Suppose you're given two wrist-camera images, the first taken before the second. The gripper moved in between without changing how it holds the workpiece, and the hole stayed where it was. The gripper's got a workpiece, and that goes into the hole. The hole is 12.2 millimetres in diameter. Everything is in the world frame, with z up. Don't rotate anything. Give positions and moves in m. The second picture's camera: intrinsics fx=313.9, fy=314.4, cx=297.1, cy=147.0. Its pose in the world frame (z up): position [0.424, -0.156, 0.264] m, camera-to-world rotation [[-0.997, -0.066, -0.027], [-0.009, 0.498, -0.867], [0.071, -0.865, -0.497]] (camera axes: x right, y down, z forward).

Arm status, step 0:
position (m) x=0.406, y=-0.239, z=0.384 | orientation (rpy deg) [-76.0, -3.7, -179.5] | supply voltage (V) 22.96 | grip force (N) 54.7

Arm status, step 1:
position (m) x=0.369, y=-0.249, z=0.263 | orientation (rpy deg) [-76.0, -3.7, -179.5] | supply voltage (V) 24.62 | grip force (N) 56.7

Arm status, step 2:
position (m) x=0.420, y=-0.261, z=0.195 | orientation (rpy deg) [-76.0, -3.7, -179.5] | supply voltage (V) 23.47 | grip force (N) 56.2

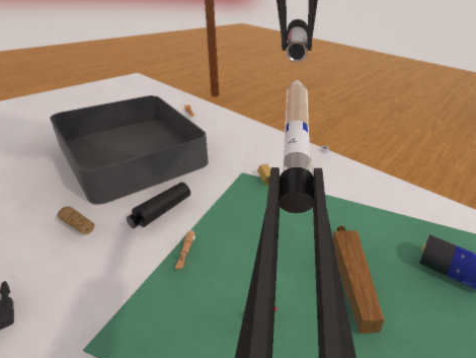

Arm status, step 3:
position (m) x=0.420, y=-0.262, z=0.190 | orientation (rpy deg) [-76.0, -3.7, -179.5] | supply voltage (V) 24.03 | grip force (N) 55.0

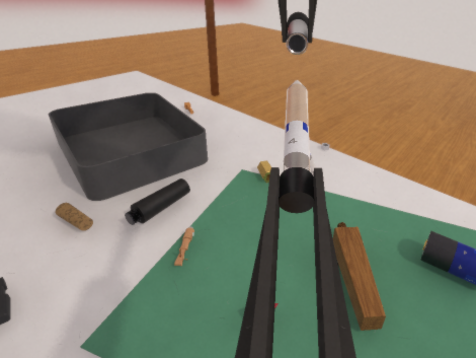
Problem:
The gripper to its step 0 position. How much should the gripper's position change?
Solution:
x=-0.014, y=0.023, z=0.194

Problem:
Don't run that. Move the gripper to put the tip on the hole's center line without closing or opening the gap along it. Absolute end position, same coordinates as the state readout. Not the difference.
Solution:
x=0.421, y=-0.262, z=0.195
